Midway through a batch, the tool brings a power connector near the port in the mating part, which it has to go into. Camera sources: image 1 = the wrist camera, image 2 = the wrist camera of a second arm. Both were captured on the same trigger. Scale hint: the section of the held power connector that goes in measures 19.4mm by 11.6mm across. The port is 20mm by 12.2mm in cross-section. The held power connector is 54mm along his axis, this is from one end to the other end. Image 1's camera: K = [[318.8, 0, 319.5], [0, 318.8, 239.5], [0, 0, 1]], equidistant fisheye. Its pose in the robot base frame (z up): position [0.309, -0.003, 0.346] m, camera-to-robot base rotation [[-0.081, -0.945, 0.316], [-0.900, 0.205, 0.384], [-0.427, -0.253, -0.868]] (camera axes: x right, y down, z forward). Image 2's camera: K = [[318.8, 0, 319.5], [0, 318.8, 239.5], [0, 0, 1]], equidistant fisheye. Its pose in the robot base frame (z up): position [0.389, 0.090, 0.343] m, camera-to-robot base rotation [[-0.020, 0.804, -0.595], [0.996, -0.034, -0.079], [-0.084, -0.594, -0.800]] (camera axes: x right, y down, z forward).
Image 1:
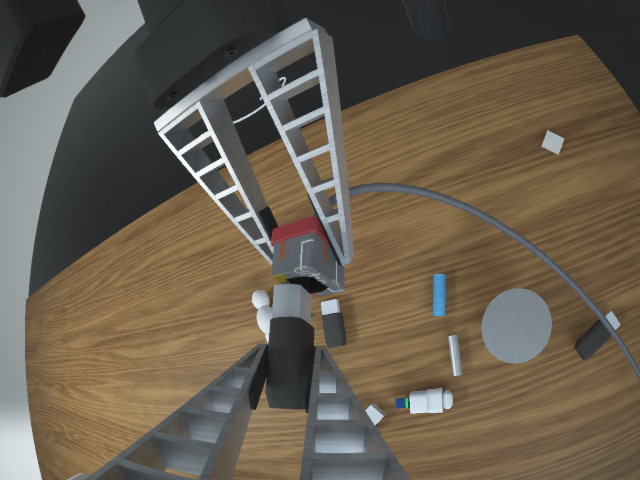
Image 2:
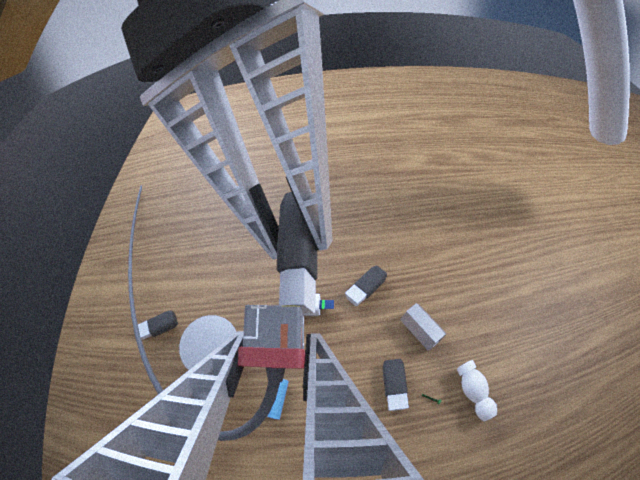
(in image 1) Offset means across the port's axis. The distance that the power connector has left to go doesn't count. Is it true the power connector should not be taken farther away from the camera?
Yes
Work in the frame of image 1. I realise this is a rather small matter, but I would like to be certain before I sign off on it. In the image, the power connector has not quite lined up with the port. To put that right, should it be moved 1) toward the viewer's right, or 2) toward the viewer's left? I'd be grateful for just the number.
1
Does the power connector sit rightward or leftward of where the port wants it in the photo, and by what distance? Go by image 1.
Leftward, 6.4 mm
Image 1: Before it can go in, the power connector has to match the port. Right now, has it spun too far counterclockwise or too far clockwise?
clockwise
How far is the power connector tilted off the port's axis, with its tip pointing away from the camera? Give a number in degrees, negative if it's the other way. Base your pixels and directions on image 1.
0
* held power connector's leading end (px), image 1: (294, 291)
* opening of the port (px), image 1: (309, 284)
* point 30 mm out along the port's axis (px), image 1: (306, 350)
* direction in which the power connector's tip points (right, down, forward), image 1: [0.02, -0.86, 0.50]
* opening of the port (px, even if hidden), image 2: (277, 312)
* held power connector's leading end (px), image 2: (296, 309)
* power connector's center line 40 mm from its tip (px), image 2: (299, 226)
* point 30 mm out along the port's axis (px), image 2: (279, 247)
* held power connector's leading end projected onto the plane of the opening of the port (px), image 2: (296, 312)
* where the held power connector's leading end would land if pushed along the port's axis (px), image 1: (294, 288)
